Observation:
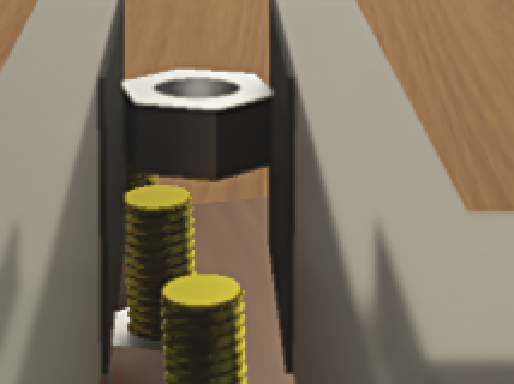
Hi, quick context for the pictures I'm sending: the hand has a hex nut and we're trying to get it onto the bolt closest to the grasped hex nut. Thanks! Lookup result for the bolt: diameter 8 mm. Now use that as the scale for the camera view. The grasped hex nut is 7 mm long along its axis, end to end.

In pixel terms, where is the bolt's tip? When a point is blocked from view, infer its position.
[201, 289]

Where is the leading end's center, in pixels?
[197, 159]

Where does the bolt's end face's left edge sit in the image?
[161, 290]

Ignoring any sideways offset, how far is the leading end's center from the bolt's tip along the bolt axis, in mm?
13.2 mm

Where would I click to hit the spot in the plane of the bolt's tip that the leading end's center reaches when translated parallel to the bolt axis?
[202, 293]

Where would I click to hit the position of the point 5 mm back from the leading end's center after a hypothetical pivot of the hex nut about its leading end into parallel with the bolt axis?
[195, 107]

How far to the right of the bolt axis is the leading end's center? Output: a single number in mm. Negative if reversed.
0.1

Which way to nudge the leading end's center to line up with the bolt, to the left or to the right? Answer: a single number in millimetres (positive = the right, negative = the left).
-0.1

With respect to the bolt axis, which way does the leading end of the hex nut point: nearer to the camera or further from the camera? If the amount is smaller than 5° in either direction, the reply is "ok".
ok

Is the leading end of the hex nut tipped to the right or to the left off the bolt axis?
left

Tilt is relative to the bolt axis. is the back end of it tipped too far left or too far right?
right

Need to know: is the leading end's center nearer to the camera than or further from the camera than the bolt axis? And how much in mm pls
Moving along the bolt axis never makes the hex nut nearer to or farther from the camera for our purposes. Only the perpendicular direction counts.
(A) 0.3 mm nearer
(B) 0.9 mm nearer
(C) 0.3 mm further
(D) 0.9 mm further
B

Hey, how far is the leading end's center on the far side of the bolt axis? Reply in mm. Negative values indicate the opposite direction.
-0.9

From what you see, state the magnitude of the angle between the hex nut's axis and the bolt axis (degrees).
3
